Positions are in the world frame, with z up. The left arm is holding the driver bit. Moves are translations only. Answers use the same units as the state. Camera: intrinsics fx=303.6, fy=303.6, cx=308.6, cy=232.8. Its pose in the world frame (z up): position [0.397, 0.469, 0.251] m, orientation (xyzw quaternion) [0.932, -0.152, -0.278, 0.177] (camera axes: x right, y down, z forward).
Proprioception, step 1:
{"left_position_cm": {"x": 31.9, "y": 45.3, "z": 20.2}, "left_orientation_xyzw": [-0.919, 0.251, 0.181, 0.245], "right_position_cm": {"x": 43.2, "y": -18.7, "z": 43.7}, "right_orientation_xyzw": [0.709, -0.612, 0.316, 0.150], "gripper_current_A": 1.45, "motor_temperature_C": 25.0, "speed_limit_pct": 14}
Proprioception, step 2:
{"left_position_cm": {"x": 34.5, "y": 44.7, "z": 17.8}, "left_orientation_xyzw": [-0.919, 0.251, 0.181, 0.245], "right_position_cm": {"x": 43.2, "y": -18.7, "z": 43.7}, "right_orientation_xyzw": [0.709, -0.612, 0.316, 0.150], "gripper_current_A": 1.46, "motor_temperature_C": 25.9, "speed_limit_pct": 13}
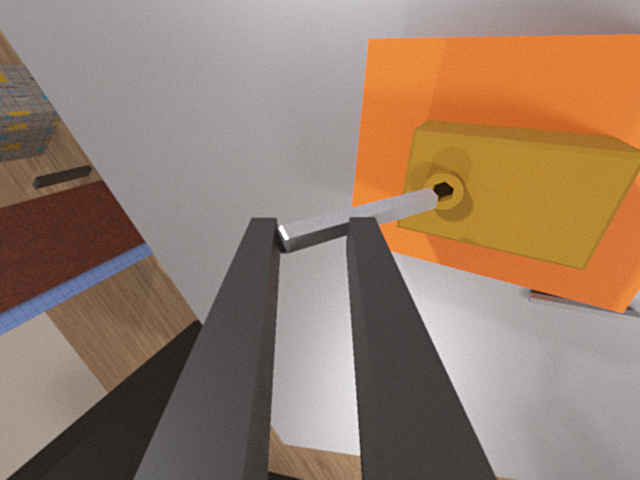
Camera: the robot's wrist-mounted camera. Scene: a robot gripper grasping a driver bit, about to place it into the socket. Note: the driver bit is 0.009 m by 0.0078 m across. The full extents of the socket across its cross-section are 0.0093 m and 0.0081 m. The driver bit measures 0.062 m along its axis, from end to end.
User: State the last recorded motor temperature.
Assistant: 25.9 C
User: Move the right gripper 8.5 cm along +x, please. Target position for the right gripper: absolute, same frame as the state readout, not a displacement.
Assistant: {"x": 51.7, "y": -18.7, "z": 43.7}
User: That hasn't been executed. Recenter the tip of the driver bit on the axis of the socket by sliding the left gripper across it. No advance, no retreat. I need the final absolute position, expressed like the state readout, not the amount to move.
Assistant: {"x": 34.7, "y": 44.3, "z": 17.8}
